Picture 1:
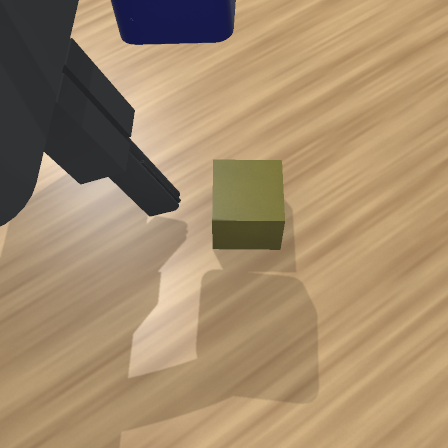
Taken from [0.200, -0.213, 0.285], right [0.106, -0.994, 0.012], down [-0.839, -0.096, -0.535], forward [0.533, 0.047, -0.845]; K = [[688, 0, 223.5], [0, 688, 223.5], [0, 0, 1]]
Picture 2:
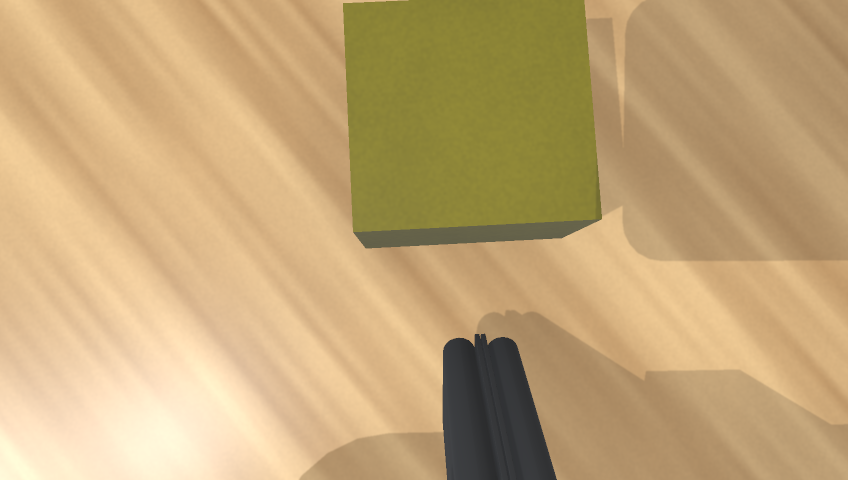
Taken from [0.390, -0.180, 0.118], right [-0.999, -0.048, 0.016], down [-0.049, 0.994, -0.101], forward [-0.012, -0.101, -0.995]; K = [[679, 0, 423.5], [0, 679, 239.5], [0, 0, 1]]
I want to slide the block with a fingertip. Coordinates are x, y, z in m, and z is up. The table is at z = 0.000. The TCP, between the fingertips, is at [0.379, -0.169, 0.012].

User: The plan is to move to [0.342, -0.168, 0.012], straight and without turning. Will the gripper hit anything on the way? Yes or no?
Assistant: No

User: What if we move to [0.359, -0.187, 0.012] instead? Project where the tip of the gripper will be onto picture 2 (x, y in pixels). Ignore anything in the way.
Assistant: [613, 274]
